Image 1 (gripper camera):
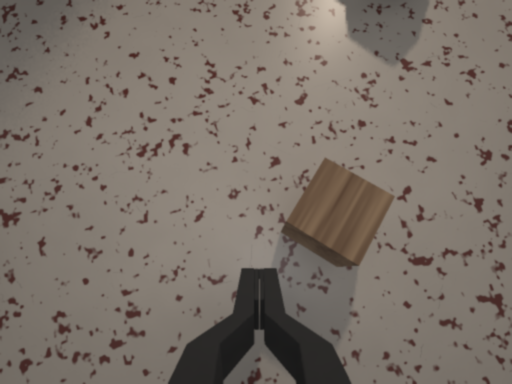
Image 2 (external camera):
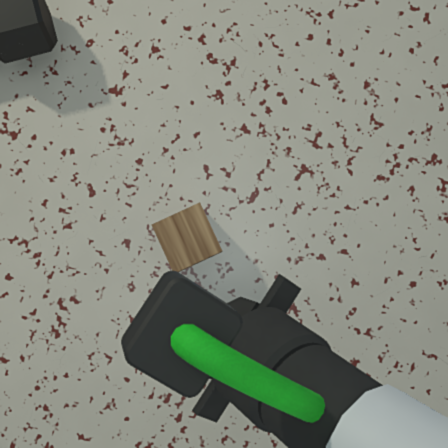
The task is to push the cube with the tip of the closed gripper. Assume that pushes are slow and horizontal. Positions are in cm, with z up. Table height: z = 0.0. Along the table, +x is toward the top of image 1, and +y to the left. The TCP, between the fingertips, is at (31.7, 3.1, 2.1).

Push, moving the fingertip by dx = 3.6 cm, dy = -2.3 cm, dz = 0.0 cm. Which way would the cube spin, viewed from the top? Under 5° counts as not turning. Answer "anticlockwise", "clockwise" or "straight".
clockwise

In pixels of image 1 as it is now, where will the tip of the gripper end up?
(306, 205)

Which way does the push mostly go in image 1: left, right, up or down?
up

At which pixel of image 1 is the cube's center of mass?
(331, 216)

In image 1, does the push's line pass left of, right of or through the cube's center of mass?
Left of it

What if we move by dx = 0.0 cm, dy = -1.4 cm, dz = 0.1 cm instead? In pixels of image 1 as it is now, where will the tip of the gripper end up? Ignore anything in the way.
(290, 283)

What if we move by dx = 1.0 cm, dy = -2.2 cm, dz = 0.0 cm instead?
(306, 261)

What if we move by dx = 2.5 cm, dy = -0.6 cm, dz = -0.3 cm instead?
(270, 229)

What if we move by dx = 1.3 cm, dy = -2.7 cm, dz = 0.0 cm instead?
(316, 253)

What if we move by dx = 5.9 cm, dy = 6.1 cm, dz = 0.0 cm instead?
(139, 161)
